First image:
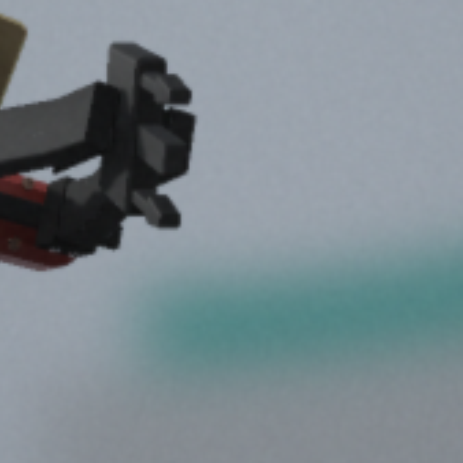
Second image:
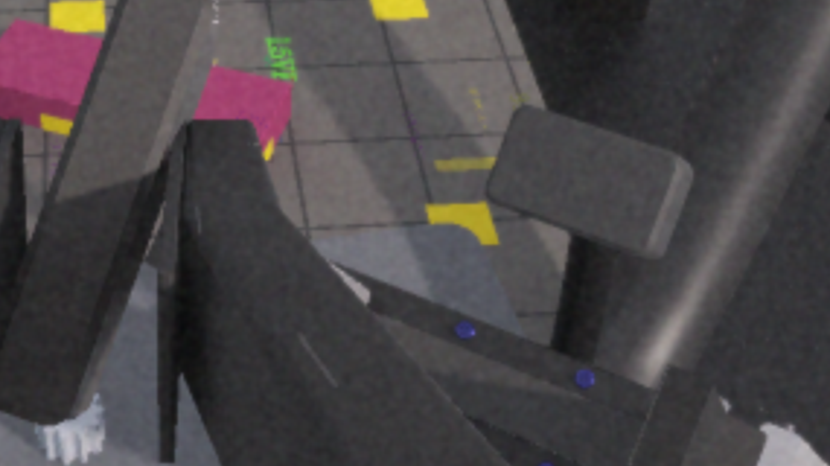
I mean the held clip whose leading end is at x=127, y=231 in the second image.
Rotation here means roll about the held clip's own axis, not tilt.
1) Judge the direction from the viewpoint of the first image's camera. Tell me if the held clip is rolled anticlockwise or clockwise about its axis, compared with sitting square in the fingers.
Anticlockwise
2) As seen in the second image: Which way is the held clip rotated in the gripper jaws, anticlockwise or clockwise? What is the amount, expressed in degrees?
Clockwise, 19°
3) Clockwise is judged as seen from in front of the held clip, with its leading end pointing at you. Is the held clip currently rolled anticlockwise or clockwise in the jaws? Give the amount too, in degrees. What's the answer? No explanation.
Anticlockwise, 19°
